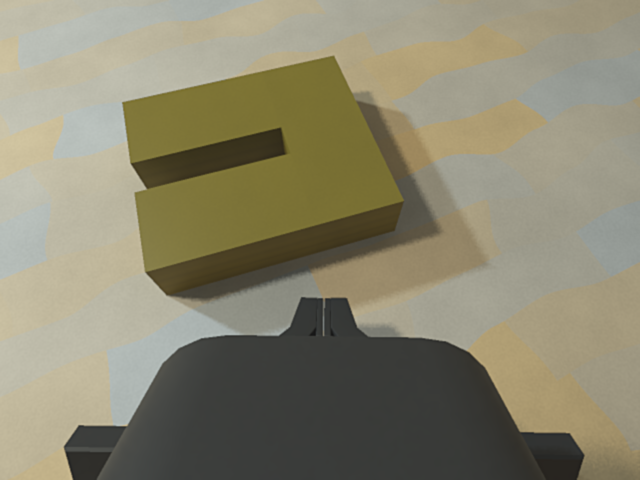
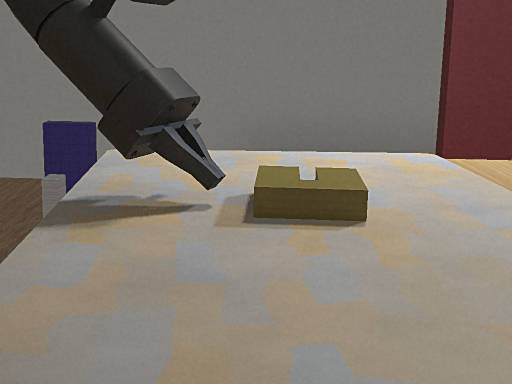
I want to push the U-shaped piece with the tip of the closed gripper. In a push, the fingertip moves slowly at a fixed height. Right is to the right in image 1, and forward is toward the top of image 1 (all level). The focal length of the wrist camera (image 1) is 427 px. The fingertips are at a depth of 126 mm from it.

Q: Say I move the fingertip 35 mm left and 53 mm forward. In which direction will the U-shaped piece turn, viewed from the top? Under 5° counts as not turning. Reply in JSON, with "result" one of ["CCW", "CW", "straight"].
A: {"result": "CW"}

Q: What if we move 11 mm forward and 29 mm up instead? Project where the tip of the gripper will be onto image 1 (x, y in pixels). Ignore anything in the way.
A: (324, 236)
